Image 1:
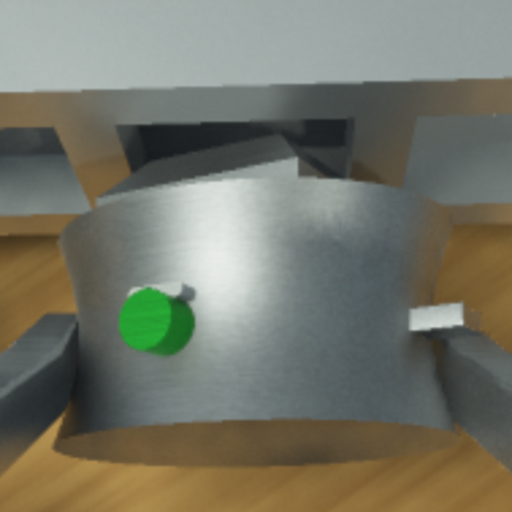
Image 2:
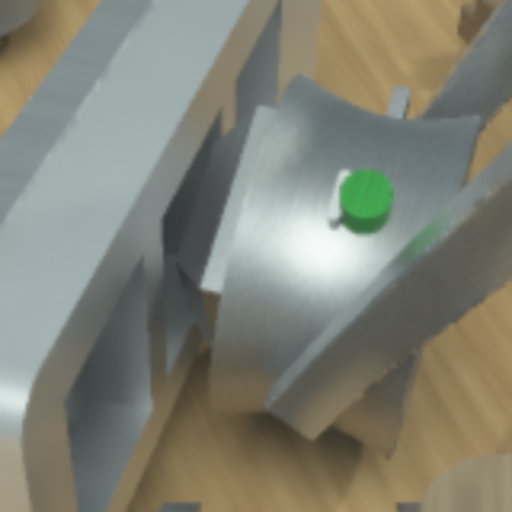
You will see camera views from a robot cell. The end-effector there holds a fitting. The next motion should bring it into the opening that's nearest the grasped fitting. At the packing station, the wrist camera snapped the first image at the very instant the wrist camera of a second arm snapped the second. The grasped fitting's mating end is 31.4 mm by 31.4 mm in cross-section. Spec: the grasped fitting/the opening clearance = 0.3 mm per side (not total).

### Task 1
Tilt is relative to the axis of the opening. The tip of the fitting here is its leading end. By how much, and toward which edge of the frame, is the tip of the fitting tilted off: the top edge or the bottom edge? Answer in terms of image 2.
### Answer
2.5° toward the top edge
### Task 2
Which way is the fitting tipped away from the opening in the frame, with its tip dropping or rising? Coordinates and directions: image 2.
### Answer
rising
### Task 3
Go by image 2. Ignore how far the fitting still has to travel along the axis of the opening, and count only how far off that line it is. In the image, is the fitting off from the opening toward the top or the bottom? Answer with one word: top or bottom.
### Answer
top
